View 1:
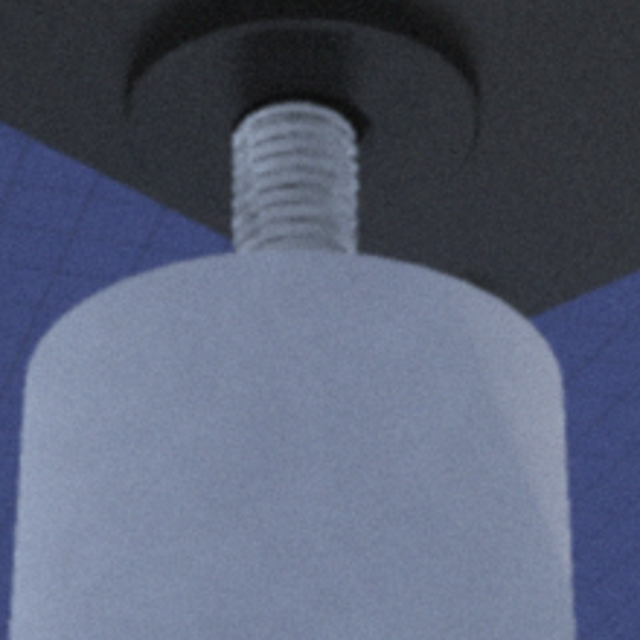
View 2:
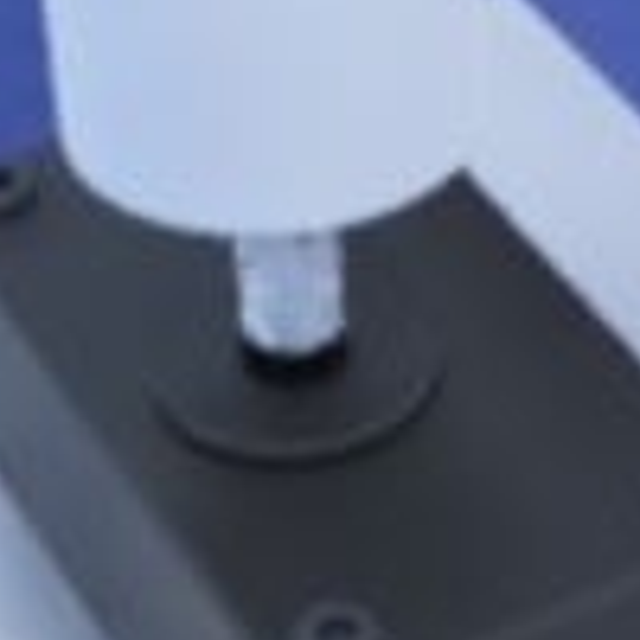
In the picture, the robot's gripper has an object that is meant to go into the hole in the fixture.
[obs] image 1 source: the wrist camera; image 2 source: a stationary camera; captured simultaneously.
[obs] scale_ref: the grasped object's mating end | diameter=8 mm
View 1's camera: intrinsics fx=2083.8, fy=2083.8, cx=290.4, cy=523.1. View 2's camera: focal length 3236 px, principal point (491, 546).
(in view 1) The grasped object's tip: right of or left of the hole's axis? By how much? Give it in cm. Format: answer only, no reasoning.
Left, 0.04 cm
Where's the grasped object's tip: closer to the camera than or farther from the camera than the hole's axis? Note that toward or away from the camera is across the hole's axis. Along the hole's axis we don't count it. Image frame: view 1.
Closer
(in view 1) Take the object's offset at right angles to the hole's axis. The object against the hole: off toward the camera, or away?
toward the camera
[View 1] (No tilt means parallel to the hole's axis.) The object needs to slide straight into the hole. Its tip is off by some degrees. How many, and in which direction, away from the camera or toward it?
4 degrees, away from the camera.
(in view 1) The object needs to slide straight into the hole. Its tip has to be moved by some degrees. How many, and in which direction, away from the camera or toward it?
4 degrees, toward the camera.
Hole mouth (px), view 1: (302, 134)
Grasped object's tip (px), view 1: (295, 138)
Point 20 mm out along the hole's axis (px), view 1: (302, 408)
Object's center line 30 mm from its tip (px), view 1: (292, 554)
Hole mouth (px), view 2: (294, 349)
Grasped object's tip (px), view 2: (293, 321)
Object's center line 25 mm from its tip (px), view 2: (270, 51)
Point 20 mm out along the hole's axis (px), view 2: (270, 148)
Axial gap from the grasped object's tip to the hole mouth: 0.14 cm
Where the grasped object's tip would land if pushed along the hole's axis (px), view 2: (295, 335)
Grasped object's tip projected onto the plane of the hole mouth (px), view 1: (295, 120)
